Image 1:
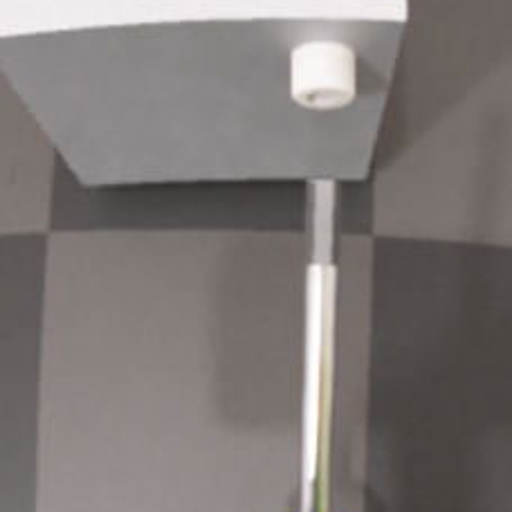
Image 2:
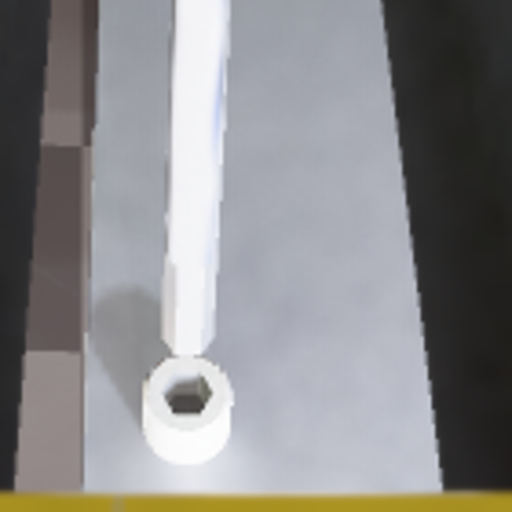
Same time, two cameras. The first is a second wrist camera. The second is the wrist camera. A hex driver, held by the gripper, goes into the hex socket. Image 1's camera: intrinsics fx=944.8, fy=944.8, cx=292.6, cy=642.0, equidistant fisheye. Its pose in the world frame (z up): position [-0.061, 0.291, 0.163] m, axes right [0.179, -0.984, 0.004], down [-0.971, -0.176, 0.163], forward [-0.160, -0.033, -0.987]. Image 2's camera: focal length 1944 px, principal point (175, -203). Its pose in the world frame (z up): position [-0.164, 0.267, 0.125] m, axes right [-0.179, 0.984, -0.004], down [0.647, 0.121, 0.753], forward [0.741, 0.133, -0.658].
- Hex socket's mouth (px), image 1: (323, 98)
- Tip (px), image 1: (324, 180)
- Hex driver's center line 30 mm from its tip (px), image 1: (316, 431)
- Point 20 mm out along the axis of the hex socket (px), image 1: (324, 256)
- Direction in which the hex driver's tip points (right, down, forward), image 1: [0.02, -0.91, -0.42]
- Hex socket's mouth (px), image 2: (187, 392)
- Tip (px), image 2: (187, 339)
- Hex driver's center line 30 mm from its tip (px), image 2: (199, 46)
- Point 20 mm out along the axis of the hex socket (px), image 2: (188, 277)
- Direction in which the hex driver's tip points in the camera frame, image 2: [-0.02, 0.83, 0.55]
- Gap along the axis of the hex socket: 10.8 mm
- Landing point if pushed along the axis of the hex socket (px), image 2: (186, 398)
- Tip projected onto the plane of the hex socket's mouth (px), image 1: (323, 96)
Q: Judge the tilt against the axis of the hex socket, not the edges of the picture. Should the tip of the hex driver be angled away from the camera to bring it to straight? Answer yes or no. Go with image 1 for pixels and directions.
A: yes
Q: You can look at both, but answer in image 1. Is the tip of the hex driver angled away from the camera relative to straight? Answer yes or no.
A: no
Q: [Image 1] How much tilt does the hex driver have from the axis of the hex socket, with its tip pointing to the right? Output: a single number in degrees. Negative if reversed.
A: +2
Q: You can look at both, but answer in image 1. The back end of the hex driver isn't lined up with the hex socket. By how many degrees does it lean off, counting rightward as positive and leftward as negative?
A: -2°
